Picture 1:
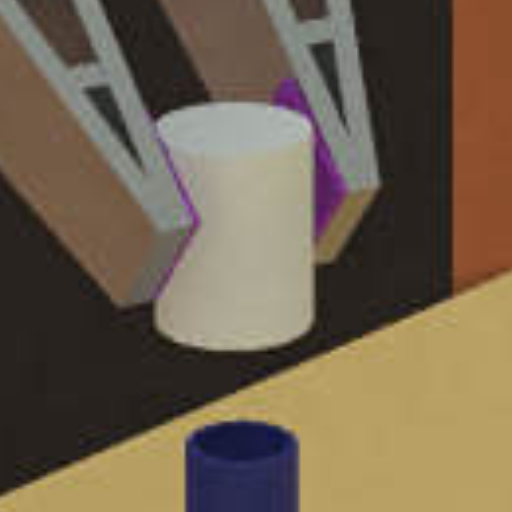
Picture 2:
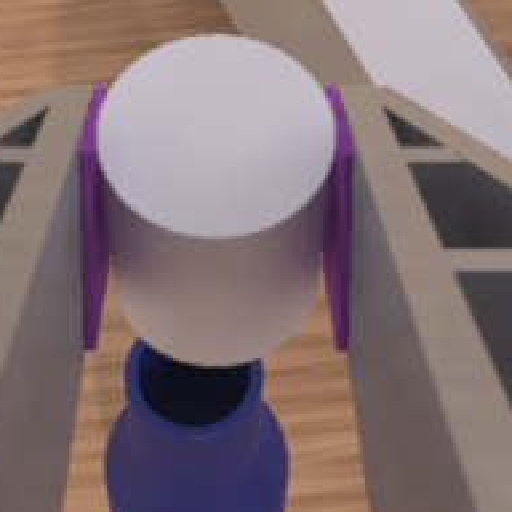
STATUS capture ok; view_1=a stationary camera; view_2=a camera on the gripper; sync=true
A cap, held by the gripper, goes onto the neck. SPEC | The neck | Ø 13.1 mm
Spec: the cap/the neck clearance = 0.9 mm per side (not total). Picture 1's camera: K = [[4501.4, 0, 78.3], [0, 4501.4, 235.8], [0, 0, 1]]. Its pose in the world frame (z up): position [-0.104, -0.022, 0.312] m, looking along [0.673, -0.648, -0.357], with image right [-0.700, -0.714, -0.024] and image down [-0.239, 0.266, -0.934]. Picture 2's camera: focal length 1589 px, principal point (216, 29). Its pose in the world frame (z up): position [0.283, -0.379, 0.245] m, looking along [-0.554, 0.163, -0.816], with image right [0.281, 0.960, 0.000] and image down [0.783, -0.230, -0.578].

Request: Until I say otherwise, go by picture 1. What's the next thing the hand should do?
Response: Shift the cap 3.1 mm away from the viewer. Then slide it straight on.
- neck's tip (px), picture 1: (241, 441)
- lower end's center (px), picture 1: (234, 321)
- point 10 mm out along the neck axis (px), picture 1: (240, 361)
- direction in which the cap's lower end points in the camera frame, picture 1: [0.02, 0.93, 0.36]
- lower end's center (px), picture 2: (216, 271)
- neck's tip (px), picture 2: (193, 372)
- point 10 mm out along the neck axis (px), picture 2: (192, 327)
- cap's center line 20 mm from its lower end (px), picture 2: (216, 153)
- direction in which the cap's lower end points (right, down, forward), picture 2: [0.00, 0.58, 0.82]
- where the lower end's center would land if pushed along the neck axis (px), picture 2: (216, 348)
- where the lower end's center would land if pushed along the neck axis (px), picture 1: (236, 452)
